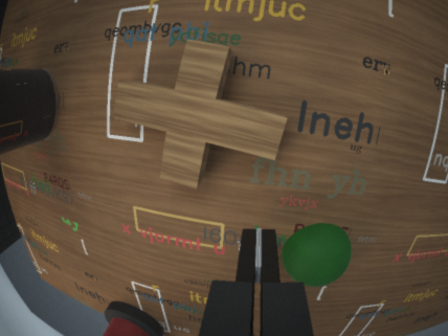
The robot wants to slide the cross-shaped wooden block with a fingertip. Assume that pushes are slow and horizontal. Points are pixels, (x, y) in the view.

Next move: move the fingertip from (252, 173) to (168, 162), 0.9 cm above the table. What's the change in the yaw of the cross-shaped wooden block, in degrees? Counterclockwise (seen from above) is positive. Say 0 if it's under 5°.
-35
